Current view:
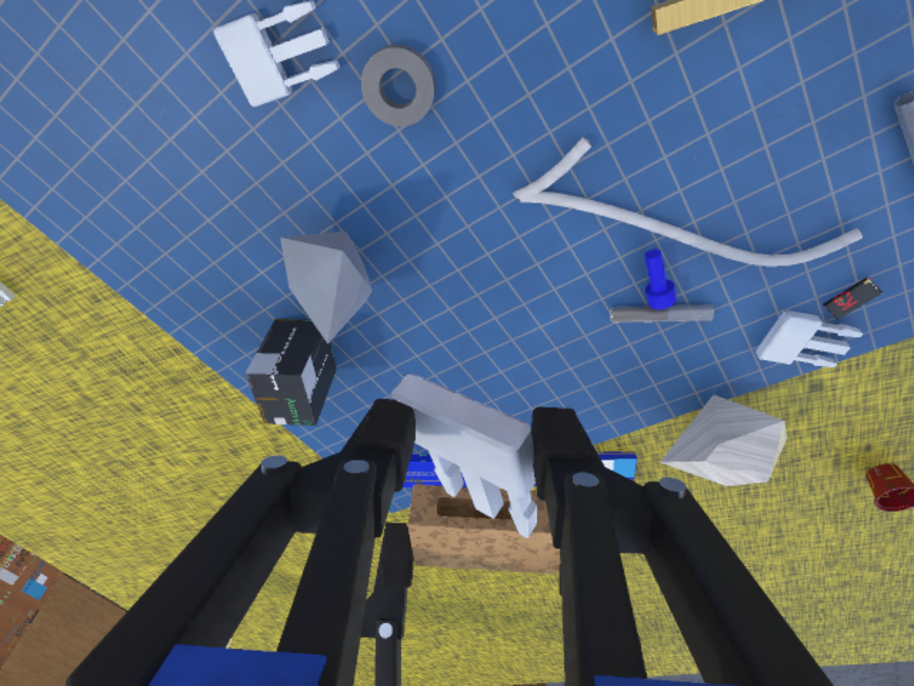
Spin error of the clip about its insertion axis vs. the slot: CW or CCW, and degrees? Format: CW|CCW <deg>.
CW 31.4
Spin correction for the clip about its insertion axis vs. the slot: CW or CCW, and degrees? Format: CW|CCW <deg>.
CCW 31.4
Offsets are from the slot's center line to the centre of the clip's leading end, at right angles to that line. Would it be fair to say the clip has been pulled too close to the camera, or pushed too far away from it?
pulled
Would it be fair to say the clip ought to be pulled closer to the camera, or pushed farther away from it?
pushed
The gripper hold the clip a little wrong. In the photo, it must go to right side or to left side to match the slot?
Left side
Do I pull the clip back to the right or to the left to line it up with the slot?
left
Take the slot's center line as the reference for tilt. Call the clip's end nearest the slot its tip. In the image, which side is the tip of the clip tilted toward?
Right
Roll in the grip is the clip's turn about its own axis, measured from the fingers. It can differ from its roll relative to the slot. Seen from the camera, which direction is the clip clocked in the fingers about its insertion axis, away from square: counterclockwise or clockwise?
clockwise
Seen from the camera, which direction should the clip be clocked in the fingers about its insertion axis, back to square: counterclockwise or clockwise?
counterclockwise
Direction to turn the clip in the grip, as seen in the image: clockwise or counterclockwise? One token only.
counterclockwise
